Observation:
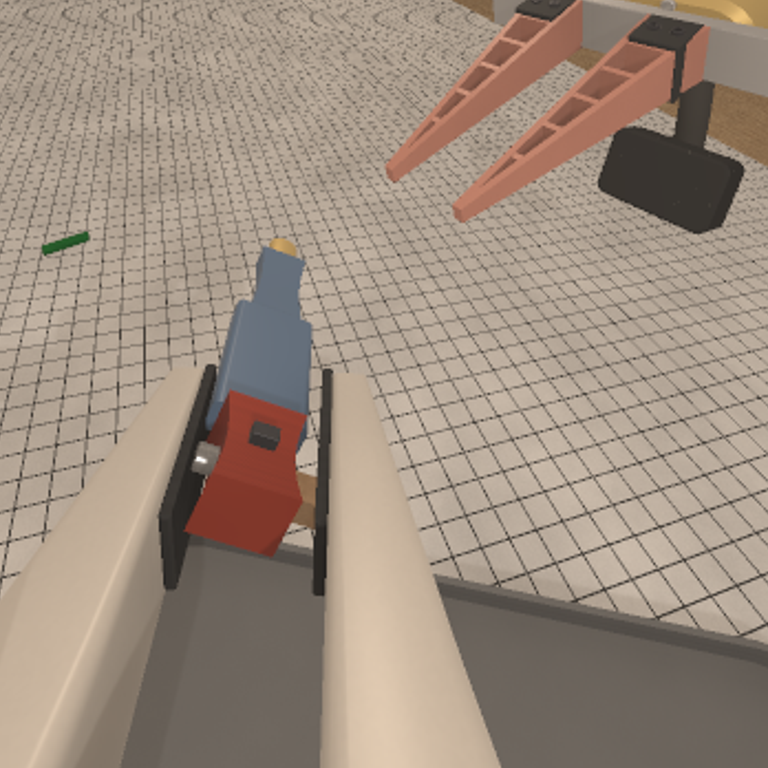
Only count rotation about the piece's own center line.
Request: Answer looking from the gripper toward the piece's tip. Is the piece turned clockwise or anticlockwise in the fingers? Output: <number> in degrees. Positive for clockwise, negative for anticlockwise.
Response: 21

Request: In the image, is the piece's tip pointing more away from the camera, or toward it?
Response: Away

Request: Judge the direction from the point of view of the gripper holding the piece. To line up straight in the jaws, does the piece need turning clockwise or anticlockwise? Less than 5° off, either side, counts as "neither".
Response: Anticlockwise

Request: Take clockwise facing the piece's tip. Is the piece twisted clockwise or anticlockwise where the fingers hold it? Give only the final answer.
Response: Anticlockwise

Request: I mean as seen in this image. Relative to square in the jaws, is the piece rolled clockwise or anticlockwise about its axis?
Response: Clockwise
